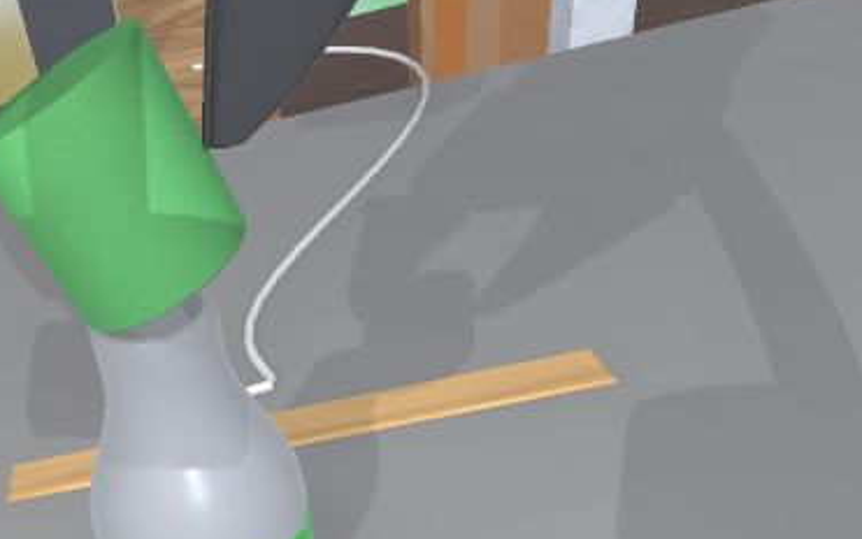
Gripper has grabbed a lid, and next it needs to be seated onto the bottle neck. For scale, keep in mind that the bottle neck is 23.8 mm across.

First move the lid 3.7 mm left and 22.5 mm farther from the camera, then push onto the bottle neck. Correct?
No. Swing the lid's upper end 19 deg right and 2 deg closer to the camera, pivoting on its bottom. Then make that move, and guide it straight on.
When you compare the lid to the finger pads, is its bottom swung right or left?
Right
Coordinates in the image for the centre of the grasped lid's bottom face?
[165, 272]
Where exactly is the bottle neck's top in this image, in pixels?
[151, 312]
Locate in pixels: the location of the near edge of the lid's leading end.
[173, 309]
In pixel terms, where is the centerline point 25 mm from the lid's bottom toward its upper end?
[67, 115]
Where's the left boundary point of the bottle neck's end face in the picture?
[90, 327]
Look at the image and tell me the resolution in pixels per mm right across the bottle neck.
5.5
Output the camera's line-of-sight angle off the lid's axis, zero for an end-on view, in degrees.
70 deg
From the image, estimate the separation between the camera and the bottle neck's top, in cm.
16.1 cm
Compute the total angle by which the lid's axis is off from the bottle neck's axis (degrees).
19 deg
